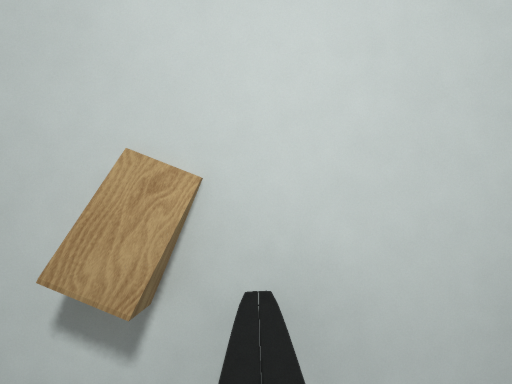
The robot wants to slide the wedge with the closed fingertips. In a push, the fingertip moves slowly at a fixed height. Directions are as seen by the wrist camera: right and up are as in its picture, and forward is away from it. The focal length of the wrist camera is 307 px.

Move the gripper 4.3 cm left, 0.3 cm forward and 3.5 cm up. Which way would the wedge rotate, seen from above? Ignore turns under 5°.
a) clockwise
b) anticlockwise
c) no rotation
b

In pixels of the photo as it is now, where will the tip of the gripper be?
(165, 215)

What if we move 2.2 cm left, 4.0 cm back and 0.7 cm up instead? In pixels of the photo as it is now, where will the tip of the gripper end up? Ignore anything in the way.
(190, 312)

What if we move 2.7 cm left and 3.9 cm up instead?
(198, 207)
